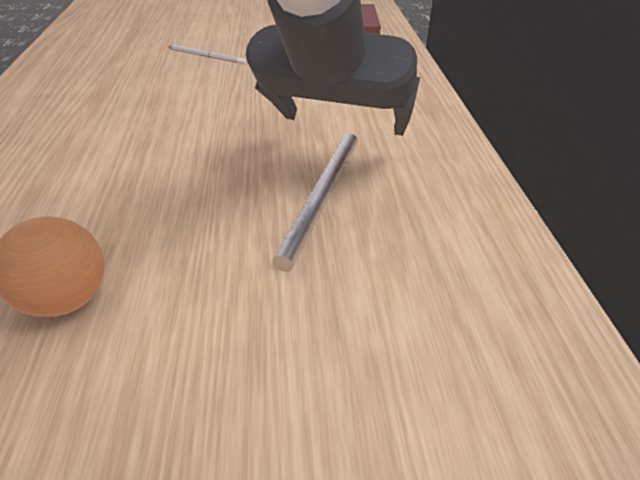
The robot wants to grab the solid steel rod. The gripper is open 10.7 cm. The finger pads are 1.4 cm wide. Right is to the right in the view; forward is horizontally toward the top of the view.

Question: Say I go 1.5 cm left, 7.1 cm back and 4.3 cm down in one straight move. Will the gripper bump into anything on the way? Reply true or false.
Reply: true
